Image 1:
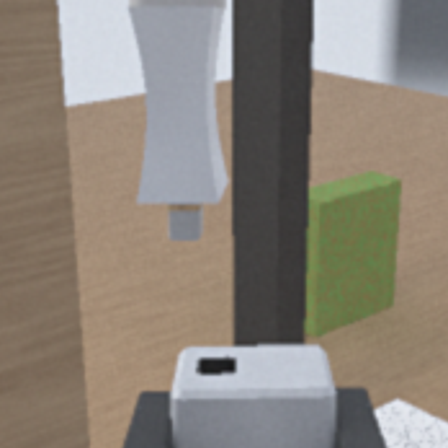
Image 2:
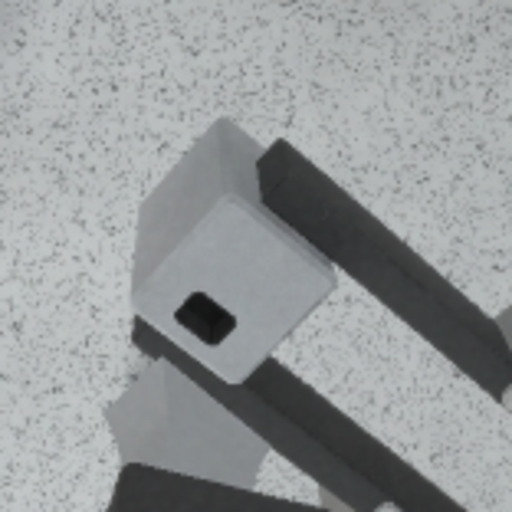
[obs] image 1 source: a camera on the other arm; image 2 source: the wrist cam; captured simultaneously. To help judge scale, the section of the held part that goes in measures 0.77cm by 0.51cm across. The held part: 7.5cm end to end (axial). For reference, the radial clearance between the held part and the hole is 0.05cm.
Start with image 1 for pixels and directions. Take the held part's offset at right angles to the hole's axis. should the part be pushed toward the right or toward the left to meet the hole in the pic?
toward the right
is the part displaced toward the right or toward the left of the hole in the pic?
toward the left
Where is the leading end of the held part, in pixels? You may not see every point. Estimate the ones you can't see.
(186, 236)
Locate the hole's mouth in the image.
(216, 365)
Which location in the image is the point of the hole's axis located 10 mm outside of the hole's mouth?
(215, 309)
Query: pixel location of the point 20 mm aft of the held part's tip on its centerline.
(182, 113)
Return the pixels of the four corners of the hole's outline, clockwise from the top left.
(200, 357), (235, 357), (234, 373), (197, 374)
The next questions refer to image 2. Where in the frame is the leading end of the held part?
(187, 404)
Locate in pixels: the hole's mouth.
(205, 319)
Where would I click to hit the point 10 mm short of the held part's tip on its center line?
(187, 439)
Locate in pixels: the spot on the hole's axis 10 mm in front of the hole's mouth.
(206, 346)
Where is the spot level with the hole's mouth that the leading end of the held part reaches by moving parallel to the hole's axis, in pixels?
(187, 336)
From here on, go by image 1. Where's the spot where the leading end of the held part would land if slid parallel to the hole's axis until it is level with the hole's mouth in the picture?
(191, 365)
